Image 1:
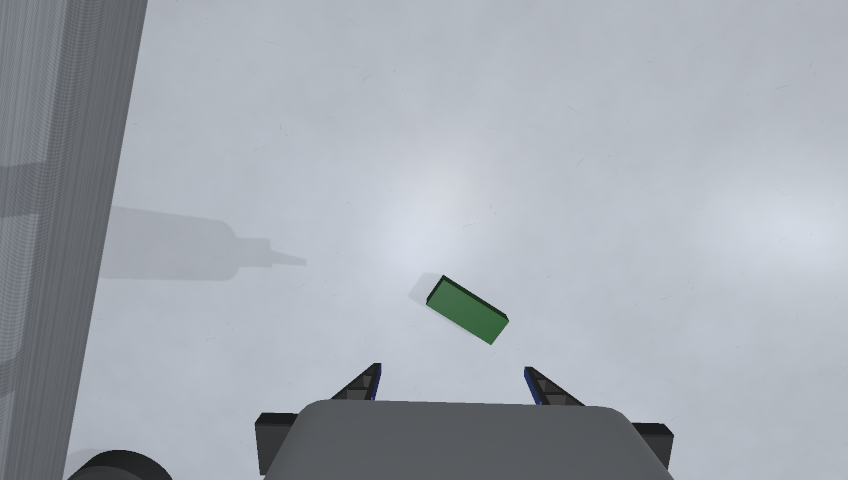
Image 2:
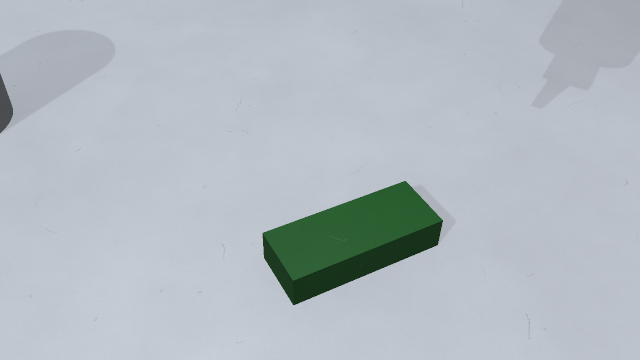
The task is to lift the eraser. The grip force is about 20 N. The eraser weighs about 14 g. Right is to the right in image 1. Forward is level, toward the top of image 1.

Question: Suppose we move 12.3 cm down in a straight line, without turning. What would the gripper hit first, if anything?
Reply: The table
